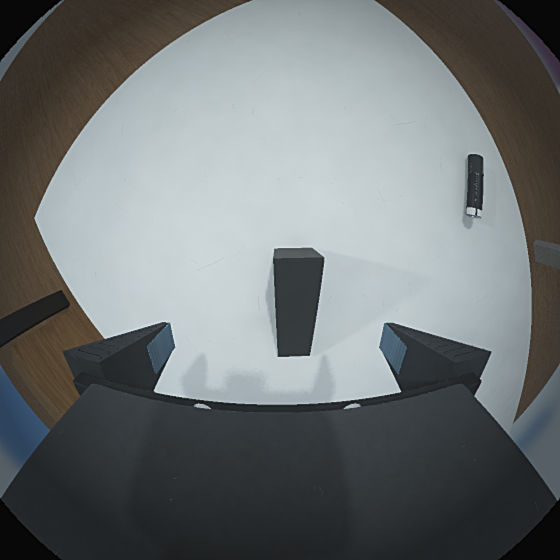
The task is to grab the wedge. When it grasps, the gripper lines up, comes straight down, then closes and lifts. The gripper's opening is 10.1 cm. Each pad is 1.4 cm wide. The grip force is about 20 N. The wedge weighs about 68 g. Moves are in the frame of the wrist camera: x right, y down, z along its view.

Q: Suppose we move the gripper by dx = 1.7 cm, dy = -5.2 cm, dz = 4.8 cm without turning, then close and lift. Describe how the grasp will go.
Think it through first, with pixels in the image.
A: Open fingertips: [228, 242] and [374, 245]
Their height above the table: 2.6 cm
Way in: clear.
The fingers overlap it by 2.1 cm from their tips.
Width at the pads: 2.9 cm
Once gripped, the pads press on it about 5° from head-on.
Weight: about 68 g
Center of mass: [295, 296], 3.5 cm horizontally from the middle of where it's gripped
The pads can hold that.
Answer: It's held firmly, and lifts cleanly.

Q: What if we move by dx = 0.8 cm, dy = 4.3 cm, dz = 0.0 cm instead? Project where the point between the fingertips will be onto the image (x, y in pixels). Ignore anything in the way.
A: [294, 417]

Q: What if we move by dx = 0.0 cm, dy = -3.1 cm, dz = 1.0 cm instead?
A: [277, 270]

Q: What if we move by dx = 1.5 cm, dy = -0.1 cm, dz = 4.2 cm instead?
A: [301, 321]

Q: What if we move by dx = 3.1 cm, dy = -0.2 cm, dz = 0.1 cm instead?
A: [344, 334]
